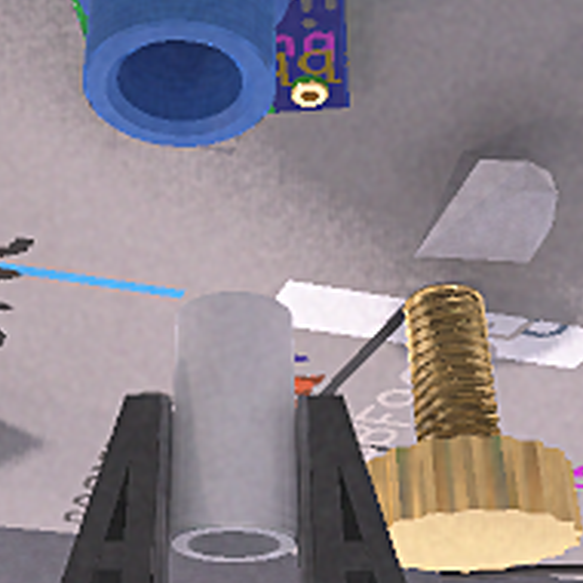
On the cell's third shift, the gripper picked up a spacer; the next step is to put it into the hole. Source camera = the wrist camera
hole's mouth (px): (179, 90)
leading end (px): (234, 319)
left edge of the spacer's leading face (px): (176, 318)
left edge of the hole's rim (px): (116, 89)
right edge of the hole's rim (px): (242, 92)
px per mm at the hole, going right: 9.4
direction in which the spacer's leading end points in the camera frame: [0.00, -0.85, 0.52]
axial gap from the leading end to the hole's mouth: 21.8 mm
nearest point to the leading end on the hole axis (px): (172, 267)
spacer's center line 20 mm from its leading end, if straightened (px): (234, 507)
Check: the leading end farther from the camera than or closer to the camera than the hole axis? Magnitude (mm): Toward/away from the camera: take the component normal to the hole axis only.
farther, 10.5 mm
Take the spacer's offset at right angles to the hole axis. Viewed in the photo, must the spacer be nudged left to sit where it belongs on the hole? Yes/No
Yes
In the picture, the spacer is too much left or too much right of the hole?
Too much right
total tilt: 0°
